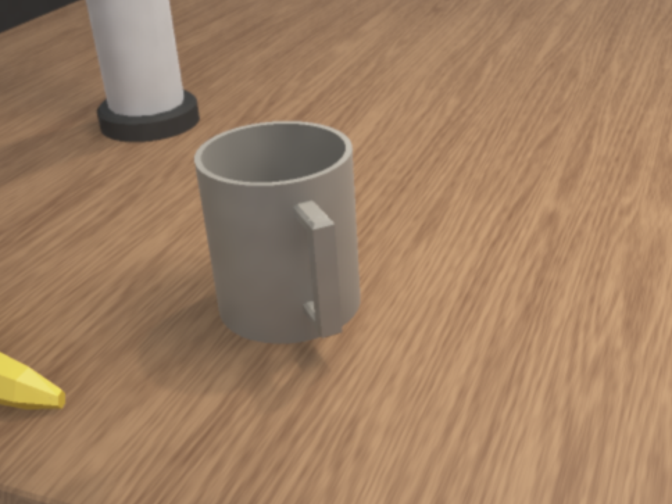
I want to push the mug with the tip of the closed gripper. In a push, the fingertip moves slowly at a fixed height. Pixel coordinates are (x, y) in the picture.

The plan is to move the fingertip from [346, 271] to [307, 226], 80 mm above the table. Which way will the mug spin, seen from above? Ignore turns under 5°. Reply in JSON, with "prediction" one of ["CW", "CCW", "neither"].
{"prediction": "neither"}
